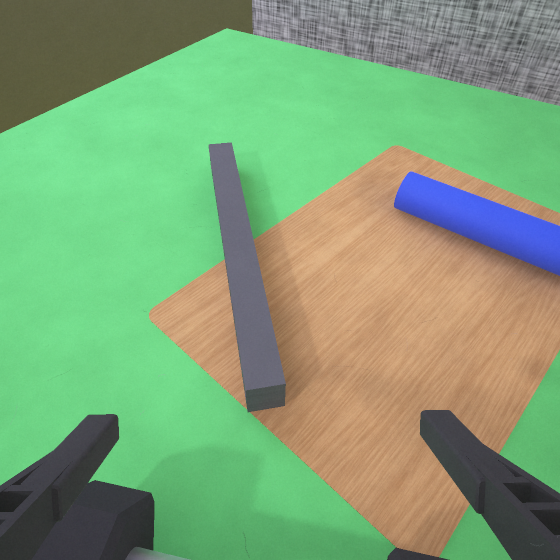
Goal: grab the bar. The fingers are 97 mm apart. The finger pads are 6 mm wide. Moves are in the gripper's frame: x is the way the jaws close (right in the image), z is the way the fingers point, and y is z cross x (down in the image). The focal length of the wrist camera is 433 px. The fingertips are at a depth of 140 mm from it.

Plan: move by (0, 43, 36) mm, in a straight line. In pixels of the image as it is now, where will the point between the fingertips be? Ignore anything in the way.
(271, 484)

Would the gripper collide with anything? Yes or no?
Yes
